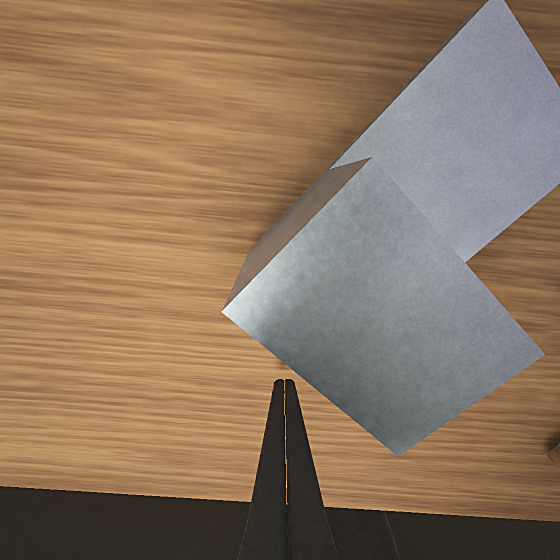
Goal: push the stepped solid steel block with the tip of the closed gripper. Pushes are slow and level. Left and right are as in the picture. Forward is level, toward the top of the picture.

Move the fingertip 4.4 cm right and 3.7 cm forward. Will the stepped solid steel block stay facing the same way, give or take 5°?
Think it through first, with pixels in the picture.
The push goes from (284, 382) to (390, 307).
In the picture, it goes mostly right.
The center of mass is at (381, 252). Projected to the push's height, it's at (366, 242).
The push's line passes below the center of mass.
Pushing right, below the center of mass, turns it counterclockwise.
Answer: No
